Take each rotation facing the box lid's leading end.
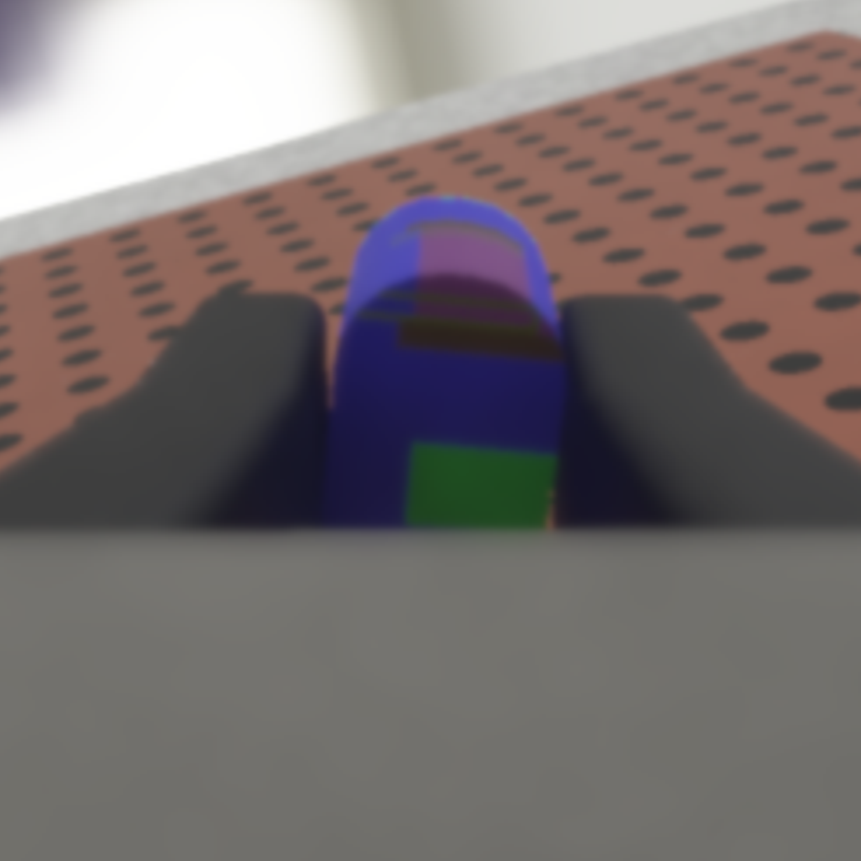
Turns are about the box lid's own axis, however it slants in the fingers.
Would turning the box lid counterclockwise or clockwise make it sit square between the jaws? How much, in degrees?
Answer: 5° clockwise
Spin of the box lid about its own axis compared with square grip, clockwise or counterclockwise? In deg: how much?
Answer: 5° counterclockwise
